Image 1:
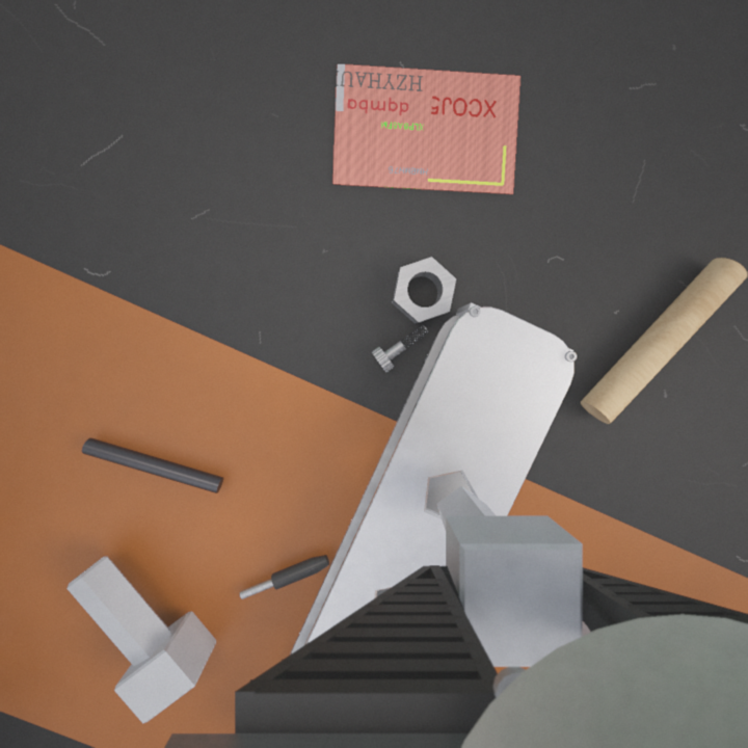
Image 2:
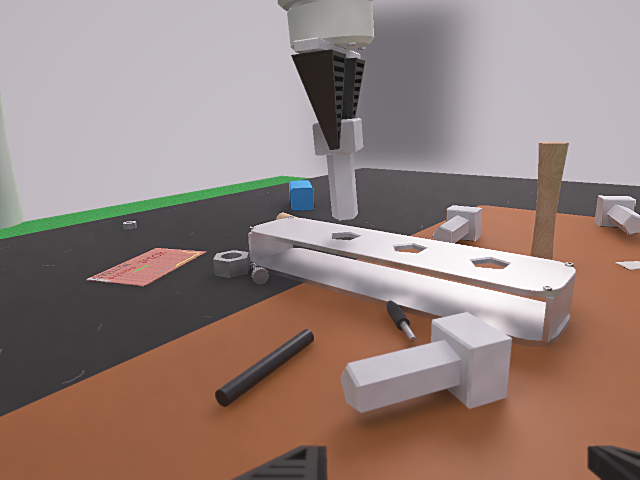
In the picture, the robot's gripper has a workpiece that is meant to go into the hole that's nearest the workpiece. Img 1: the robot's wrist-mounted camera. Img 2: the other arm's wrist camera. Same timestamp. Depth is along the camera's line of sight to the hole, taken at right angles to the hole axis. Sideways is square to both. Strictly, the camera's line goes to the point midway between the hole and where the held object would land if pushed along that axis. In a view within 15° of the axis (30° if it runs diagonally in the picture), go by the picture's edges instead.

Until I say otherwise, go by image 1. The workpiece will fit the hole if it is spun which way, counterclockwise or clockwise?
clockwise

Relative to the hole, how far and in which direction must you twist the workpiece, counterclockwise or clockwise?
Twist it 24° clockwise.

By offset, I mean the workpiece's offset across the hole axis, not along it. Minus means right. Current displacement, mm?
-0.8 mm

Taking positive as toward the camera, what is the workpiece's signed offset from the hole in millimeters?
-1.3 mm

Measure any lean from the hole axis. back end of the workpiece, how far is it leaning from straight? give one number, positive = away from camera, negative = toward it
-4°

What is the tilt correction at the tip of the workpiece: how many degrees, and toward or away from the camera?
4° toward the camera

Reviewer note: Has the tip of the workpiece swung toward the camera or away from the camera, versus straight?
The tip has swung 4° away from the camera.
